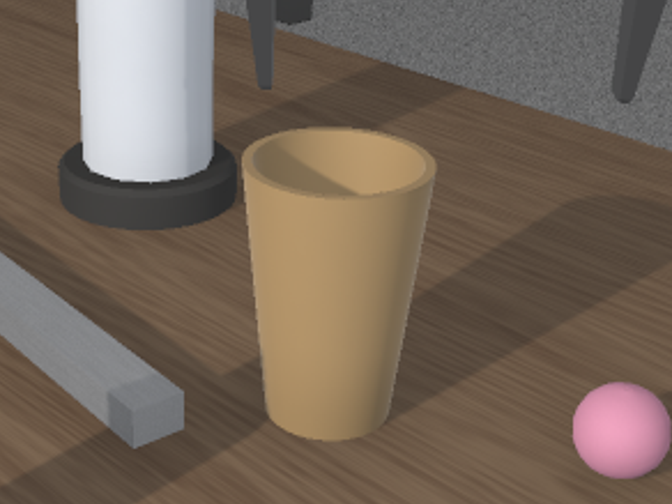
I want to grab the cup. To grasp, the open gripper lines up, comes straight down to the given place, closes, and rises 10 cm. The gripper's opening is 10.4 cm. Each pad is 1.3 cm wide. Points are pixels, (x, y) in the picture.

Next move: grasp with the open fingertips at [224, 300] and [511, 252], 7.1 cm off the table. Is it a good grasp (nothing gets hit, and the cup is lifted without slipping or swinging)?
No
